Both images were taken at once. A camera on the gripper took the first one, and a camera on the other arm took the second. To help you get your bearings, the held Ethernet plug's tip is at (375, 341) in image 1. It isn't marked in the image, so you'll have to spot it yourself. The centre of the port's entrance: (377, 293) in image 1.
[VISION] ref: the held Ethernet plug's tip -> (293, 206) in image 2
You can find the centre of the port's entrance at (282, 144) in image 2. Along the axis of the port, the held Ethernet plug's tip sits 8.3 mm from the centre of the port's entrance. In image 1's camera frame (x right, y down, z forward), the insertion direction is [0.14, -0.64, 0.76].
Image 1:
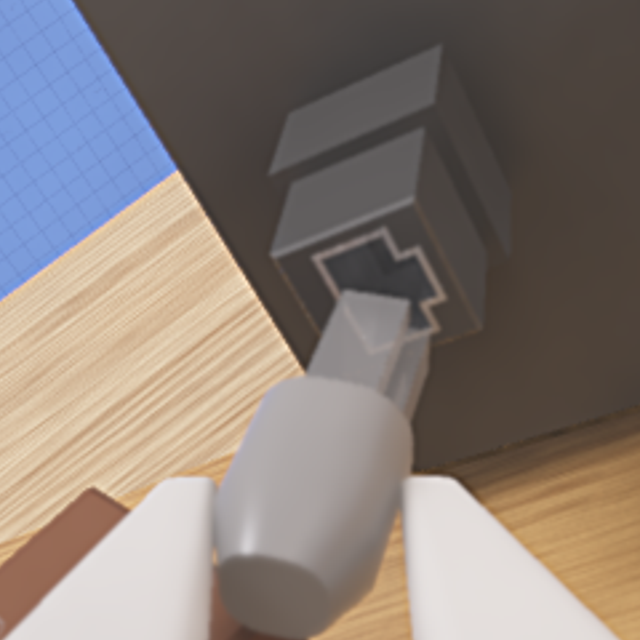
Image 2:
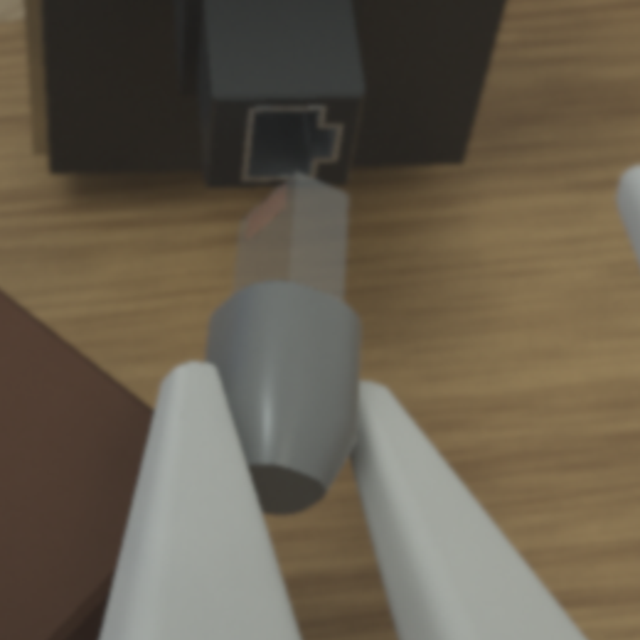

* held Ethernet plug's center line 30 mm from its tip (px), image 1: (289, 556)
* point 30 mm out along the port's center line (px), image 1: (344, 480)
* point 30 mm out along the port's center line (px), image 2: (309, 377)
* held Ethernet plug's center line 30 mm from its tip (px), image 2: (274, 448)
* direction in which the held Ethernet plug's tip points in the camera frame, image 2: [0.15, -0.77, 0.62]
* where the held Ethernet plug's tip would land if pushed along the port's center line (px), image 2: (286, 146)
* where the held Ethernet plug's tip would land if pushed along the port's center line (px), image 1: (382, 296)
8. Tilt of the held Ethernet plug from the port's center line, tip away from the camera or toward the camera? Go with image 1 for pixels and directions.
toward
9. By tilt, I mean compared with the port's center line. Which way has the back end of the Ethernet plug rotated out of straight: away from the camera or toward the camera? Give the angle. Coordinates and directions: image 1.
Away from the camera, 4°
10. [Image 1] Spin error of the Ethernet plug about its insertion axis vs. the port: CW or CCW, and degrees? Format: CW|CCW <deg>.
CW 28
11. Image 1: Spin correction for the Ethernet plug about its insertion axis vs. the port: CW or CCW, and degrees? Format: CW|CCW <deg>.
CCW 28
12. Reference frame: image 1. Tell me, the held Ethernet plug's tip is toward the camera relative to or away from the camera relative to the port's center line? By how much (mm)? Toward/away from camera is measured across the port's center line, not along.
away, 0.2 mm
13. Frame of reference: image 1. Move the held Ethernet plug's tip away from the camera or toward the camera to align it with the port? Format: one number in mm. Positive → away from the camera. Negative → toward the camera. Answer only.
-0.2
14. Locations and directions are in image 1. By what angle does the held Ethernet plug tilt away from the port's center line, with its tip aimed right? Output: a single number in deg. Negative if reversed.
8
